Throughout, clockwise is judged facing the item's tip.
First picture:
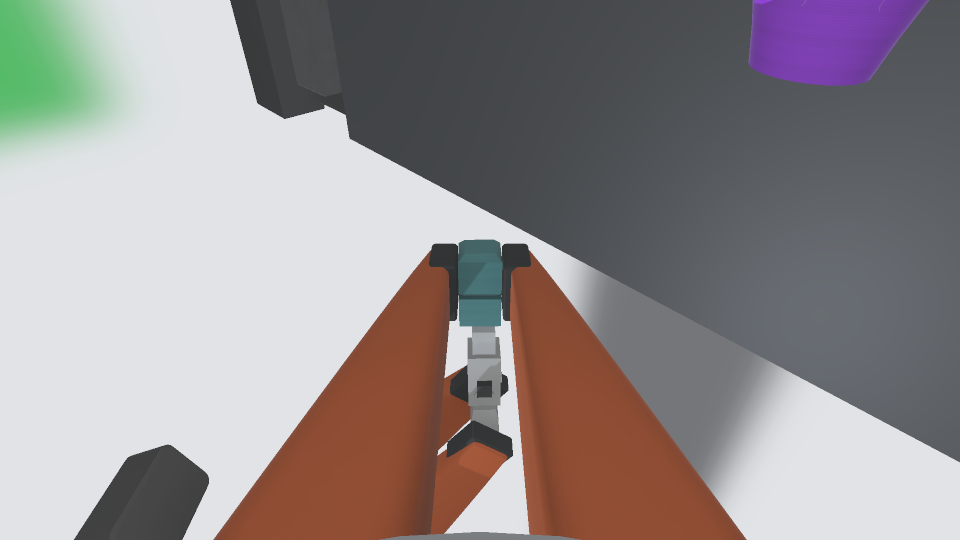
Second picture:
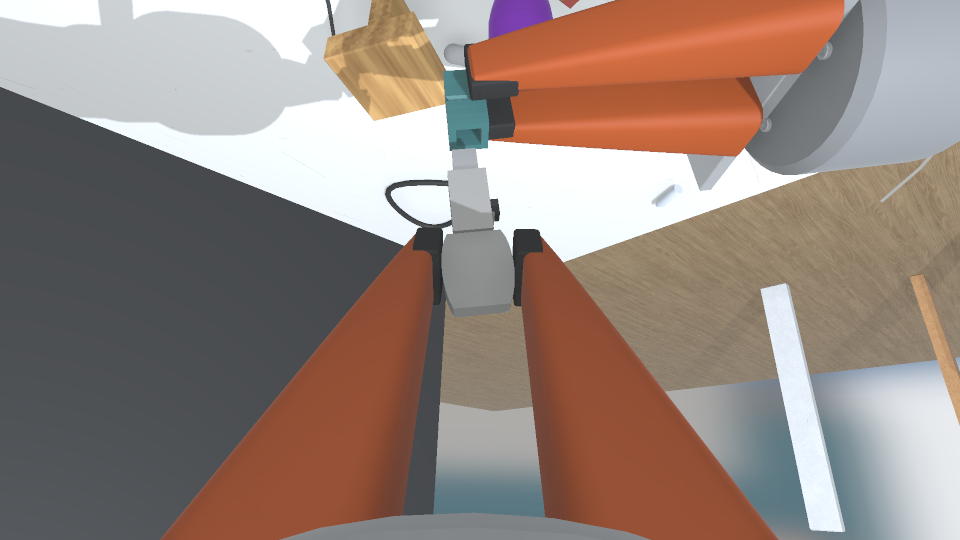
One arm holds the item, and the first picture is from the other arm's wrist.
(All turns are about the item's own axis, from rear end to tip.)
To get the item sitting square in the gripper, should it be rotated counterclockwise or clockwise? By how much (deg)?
1° clockwise
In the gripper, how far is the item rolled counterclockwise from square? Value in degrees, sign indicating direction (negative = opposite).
1
